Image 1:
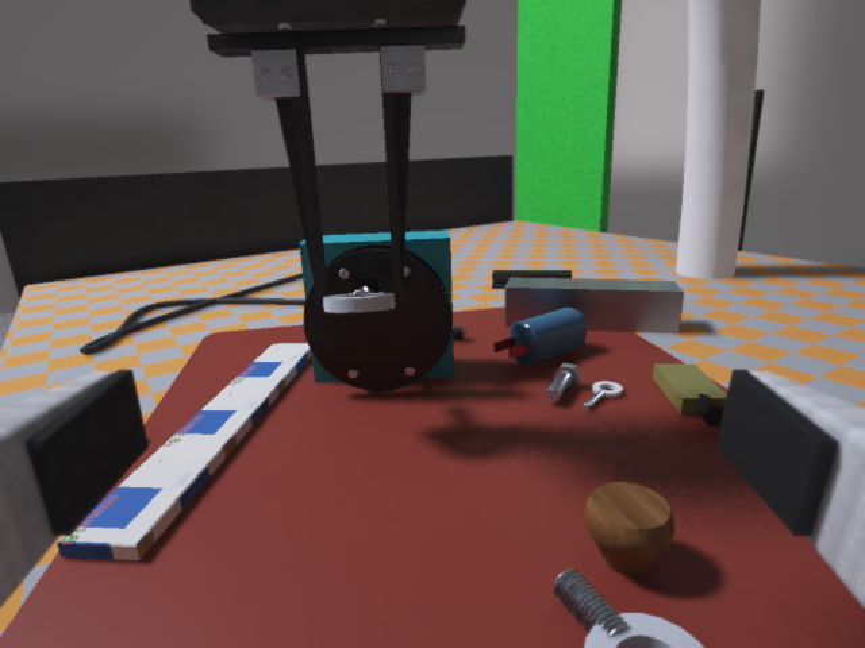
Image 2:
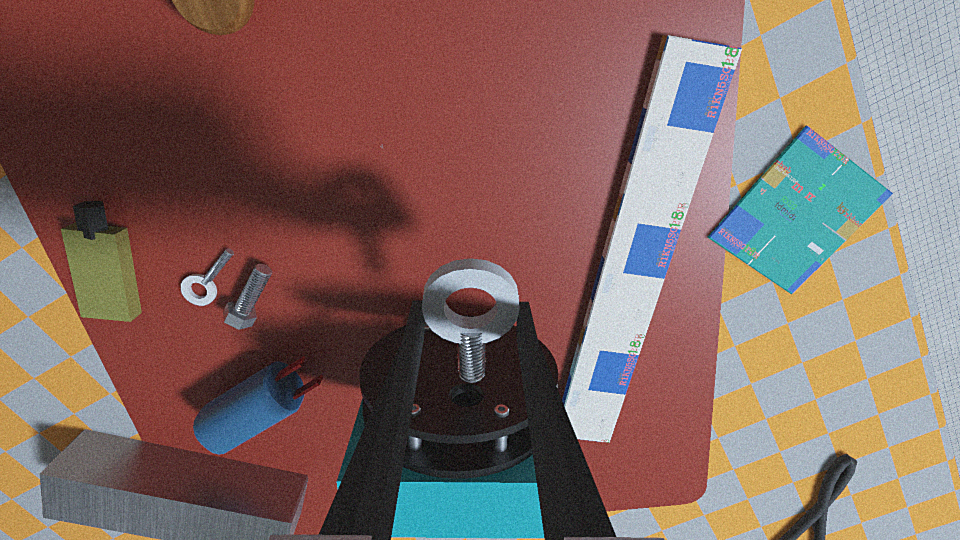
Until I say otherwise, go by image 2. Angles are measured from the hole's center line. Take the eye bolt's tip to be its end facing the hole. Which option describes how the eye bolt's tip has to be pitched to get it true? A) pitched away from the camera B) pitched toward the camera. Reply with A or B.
B
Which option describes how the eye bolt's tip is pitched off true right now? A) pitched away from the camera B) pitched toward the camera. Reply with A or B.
A
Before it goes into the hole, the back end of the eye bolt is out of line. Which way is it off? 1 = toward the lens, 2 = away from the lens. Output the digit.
1
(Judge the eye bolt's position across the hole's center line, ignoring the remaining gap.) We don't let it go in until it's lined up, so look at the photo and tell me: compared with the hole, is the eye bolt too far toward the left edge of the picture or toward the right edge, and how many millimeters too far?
Toward the right edge, 1.8 mm
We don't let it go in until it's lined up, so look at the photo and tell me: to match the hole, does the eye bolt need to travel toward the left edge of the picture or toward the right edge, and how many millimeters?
Toward the left edge, 1.8 mm
